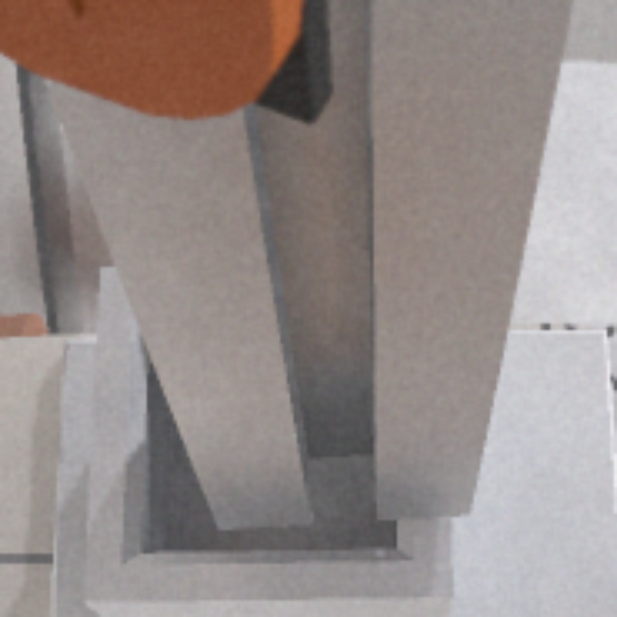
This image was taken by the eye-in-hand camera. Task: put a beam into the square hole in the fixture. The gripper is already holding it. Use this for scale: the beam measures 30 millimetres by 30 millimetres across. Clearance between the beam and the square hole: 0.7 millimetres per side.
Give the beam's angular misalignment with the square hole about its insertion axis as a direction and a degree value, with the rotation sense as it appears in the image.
anticlockwise 2.5 deg
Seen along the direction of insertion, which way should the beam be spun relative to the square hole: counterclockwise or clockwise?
It should be spun clockwise.
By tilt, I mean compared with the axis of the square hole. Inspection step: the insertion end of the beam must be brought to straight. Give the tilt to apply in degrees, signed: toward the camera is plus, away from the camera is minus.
-3.0°
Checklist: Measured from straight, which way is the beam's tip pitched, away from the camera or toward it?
The tip is pitched 3.0° toward the camera.
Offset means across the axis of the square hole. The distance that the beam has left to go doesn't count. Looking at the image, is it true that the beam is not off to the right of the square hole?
No
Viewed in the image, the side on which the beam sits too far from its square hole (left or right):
Right
